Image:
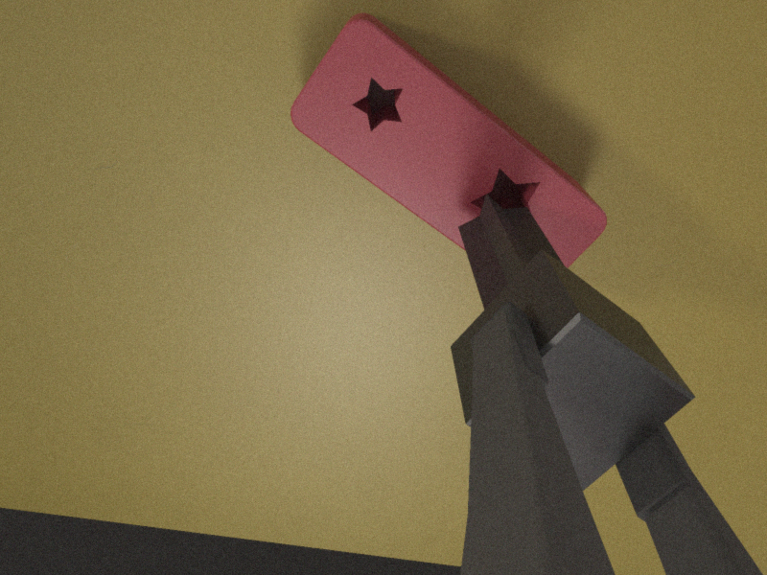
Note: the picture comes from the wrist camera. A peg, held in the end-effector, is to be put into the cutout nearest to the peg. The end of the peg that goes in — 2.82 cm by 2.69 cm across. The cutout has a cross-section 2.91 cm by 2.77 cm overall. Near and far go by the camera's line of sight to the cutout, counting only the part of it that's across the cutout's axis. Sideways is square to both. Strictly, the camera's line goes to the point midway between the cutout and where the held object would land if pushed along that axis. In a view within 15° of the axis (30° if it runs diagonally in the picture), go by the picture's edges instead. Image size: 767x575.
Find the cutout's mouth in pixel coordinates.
(507, 202)

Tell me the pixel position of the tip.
(494, 227)

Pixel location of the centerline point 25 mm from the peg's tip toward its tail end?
(506, 252)

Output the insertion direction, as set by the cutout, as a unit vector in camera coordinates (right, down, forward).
[0.00, -0.46, 0.89]

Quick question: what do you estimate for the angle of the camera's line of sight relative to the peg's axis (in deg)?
23.8

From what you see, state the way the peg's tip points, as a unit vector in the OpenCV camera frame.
[-0.01, -0.45, 0.89]

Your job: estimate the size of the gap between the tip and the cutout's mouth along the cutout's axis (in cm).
0.81

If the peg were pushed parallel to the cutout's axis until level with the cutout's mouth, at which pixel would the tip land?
(491, 220)

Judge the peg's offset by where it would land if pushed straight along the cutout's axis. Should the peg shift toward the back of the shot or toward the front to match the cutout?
Toward the front

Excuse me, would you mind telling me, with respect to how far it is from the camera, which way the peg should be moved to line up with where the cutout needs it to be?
Nearer the camera

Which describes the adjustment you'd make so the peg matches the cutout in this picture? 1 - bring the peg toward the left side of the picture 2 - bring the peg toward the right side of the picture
2

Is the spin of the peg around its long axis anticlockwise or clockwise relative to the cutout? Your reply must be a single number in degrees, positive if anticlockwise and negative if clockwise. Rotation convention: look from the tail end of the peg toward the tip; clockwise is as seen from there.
0.0

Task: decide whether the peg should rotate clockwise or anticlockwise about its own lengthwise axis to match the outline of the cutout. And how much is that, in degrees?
0.0 deg

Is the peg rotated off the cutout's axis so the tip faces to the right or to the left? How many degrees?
0.6 deg left
